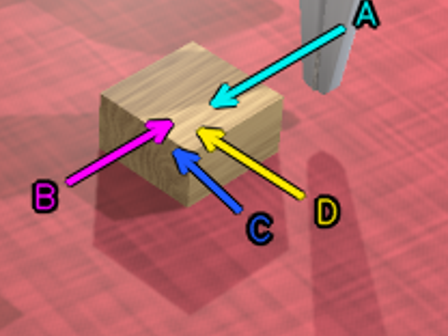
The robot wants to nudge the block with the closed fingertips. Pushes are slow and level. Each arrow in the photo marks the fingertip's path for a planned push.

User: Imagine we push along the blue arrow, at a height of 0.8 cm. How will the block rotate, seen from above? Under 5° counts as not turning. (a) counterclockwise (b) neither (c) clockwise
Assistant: c
